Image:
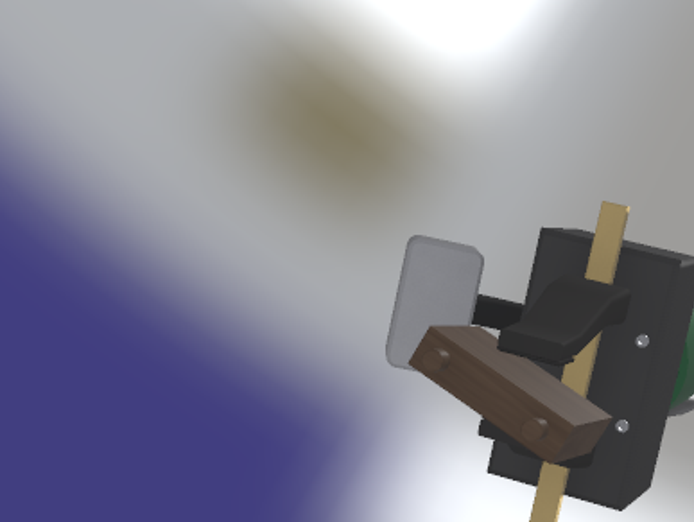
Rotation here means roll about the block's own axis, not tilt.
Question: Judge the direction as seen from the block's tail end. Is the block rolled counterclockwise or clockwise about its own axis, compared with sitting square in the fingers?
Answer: counterclockwise
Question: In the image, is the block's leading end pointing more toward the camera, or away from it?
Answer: toward
